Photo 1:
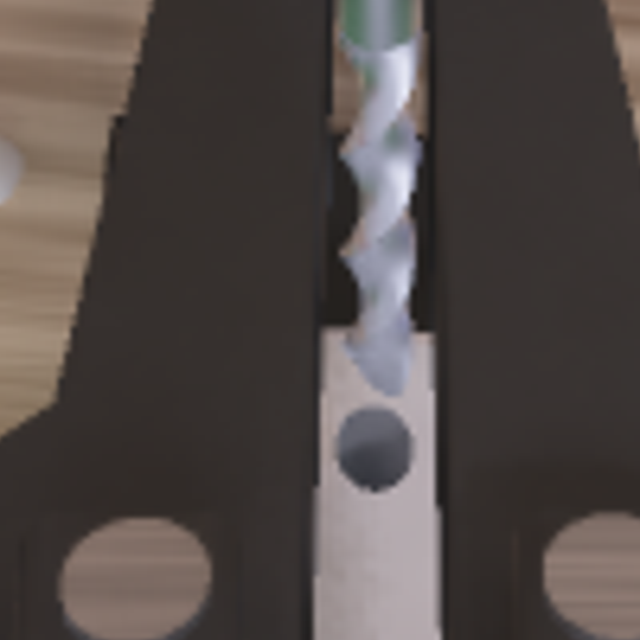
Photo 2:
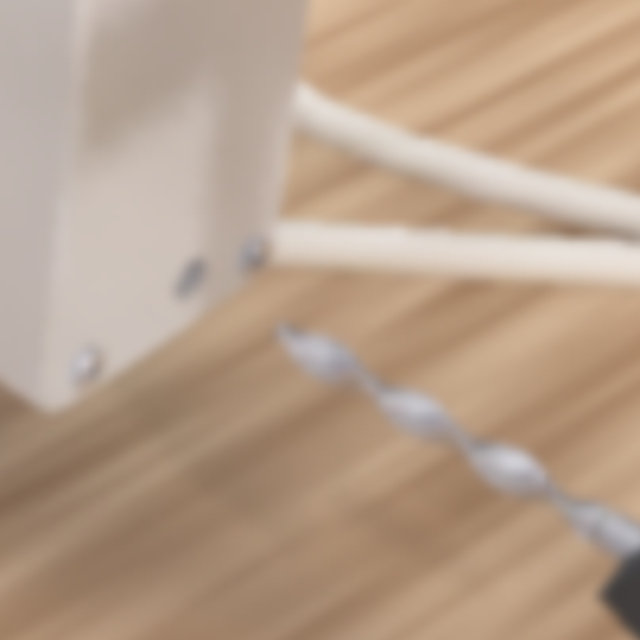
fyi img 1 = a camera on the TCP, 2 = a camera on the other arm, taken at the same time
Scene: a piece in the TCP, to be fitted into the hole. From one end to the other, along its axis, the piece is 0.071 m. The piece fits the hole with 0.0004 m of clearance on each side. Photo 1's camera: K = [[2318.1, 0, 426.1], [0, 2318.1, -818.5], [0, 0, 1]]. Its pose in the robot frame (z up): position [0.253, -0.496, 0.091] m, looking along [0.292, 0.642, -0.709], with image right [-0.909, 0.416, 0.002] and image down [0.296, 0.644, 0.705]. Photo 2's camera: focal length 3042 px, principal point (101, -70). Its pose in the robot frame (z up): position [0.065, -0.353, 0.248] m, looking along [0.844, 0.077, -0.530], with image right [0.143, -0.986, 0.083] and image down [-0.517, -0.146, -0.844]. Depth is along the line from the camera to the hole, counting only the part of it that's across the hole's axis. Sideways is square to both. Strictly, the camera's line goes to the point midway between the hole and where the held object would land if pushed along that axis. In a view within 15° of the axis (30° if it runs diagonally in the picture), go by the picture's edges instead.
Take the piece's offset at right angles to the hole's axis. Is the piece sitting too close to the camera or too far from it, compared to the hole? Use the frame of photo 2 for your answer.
Too far

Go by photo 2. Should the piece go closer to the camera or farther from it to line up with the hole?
Closer

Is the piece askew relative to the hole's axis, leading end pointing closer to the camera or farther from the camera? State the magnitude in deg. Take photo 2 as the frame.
Closer, 10.9°

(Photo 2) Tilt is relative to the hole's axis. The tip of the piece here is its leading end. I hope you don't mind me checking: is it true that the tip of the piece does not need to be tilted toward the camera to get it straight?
Yes
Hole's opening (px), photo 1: (374, 448)
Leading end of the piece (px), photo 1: (377, 368)
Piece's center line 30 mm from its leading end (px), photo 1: (378, 112)
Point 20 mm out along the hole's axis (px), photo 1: (421, 343)
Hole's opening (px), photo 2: (191, 278)
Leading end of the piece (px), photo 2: (281, 332)
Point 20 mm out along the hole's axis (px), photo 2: (334, 367)
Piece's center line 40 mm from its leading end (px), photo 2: (605, 528)
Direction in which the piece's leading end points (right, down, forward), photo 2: [-0.81, -0.46, 0.36]
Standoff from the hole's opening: 12 mm
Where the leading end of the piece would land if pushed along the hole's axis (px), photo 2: (198, 281)
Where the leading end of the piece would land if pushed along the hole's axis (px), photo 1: (353, 428)

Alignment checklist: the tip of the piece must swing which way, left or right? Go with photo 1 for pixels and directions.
left

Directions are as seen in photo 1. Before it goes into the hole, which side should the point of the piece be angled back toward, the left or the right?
It should be angled back toward the left.

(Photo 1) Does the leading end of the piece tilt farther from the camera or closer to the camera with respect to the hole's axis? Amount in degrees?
Closer, 3.4°

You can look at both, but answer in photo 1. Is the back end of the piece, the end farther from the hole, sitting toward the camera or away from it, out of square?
Away from it
